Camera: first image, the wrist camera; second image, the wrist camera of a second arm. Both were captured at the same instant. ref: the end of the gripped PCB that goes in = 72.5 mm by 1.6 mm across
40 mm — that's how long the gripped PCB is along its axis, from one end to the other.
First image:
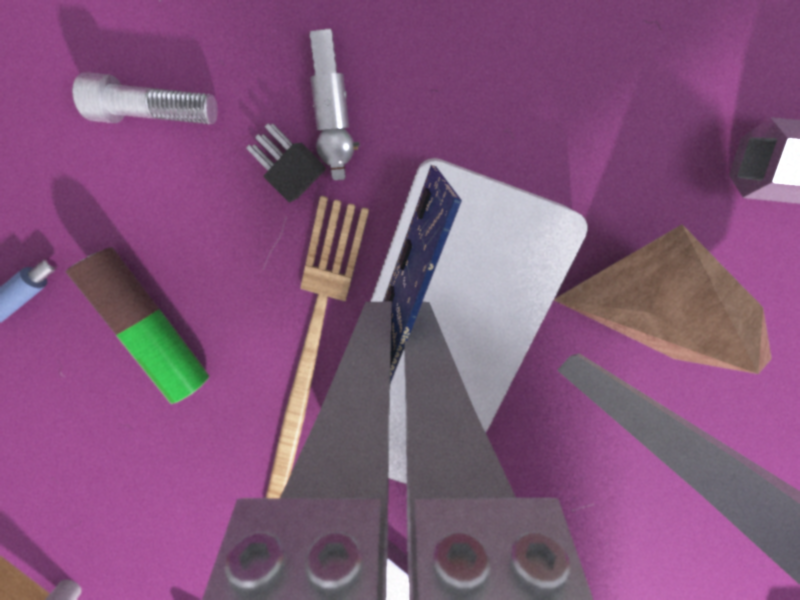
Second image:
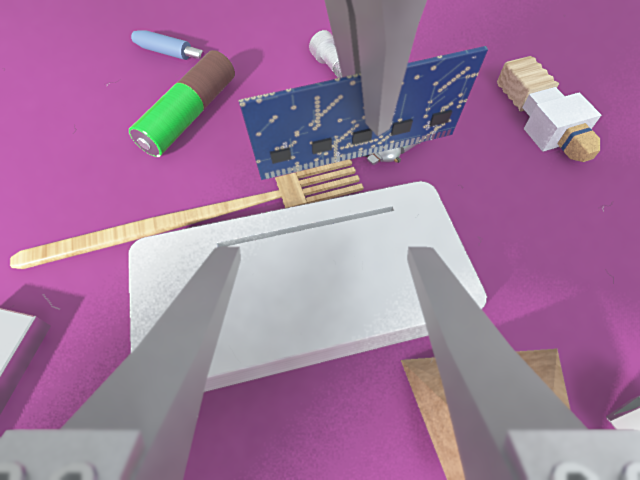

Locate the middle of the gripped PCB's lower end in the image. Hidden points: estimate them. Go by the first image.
(391, 283)
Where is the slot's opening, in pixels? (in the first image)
(396, 318)
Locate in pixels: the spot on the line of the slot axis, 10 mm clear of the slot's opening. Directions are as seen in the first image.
(395, 329)
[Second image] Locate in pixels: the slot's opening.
(307, 226)
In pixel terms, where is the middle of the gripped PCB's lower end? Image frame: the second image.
(358, 155)
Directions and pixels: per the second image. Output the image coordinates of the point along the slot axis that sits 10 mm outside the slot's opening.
(306, 212)
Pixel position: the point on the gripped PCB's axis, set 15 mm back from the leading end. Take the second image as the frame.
(360, 129)
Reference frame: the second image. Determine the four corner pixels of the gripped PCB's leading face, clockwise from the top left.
(264, 175), (446, 132), (448, 136), (265, 179)
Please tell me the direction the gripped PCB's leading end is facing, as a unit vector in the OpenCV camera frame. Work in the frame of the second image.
[0.01, 0.39, 0.92]
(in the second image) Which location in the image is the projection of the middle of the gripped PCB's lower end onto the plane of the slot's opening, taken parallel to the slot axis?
(353, 201)
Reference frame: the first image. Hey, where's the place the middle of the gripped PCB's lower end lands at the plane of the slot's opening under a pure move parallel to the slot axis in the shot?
(397, 258)
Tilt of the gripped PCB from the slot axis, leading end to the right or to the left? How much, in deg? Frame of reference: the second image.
right, 1°
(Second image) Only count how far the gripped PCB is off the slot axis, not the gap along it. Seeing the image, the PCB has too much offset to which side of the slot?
The right
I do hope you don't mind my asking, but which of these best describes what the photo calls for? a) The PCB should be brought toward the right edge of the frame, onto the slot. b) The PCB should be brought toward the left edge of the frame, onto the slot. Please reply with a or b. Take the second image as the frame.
b
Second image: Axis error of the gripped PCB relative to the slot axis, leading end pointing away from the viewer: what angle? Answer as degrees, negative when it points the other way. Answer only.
8
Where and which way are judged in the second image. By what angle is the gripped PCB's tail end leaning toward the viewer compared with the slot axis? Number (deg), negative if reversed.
8
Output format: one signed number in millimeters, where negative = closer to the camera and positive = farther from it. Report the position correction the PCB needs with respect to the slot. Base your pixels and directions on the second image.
-13
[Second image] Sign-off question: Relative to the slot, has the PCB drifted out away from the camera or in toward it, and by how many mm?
Out away from the camera, 13 mm
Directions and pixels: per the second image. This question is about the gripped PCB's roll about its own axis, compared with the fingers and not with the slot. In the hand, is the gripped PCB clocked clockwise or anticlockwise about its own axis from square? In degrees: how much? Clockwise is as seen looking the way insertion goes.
clockwise, 18°
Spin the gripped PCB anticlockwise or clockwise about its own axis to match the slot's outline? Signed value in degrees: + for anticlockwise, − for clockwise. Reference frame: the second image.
-1
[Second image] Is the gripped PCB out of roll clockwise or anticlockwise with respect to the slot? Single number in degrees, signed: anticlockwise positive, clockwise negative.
1
